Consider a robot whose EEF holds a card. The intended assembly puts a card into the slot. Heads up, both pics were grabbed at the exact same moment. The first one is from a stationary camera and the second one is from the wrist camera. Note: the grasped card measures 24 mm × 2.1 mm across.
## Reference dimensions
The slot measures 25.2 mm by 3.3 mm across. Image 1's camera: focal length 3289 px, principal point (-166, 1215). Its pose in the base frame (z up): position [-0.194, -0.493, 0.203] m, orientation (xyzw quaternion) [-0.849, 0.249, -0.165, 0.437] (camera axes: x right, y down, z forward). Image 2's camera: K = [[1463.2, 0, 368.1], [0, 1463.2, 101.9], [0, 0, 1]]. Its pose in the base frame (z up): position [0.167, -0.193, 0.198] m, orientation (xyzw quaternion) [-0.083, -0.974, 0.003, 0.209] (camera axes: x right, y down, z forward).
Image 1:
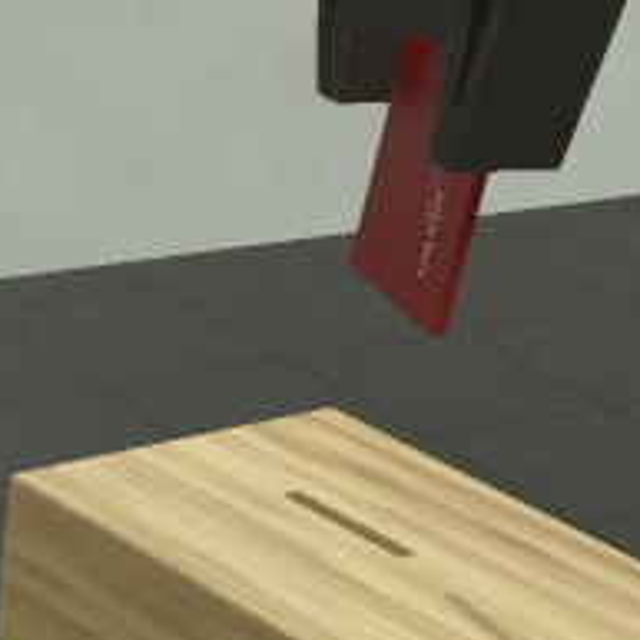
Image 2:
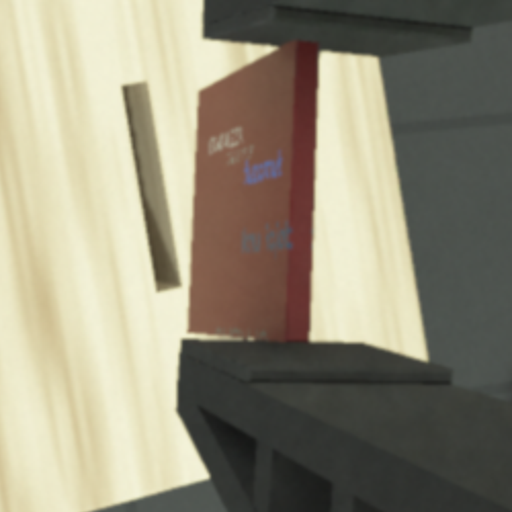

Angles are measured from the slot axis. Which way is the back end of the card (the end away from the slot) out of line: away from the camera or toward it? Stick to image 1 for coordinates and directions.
Toward it
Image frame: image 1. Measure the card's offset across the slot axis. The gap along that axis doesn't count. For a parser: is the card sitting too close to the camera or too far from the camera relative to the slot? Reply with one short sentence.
It is too far from the camera.
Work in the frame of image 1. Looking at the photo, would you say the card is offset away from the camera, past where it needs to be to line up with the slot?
Yes
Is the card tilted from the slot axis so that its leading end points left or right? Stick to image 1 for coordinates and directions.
left
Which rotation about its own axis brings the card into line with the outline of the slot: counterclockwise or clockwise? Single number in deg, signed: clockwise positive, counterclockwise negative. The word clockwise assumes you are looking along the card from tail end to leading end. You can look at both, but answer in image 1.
-14
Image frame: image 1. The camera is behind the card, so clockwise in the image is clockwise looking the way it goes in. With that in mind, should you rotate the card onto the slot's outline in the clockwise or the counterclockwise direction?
Rotate it in the counterclockwise direction.
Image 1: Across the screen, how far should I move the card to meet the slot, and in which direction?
2 mm to the left
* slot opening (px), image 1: (348, 523)
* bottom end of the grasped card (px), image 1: (395, 300)
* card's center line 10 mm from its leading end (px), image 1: (414, 229)
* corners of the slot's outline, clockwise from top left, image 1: (280, 494), (297, 490), (418, 554), (400, 558)
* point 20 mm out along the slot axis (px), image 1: (370, 385)
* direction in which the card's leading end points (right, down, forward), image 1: [-0.14, 0.78, 0.60]
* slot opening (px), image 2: (151, 186)
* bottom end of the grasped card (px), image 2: (202, 211)
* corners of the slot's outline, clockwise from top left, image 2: (120, 84), (147, 80), (182, 287), (156, 293)
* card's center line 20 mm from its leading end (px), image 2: (260, 198)
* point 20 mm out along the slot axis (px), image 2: (202, 188)
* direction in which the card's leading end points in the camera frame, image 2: [-0.36, 0.13, 0.93]
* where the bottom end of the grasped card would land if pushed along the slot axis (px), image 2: (123, 204)
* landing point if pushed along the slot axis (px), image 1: (361, 515)
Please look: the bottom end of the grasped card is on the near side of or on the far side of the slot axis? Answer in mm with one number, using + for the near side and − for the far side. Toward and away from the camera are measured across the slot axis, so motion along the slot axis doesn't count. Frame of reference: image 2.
+3
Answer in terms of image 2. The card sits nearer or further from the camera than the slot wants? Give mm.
Nearer, 3 mm.
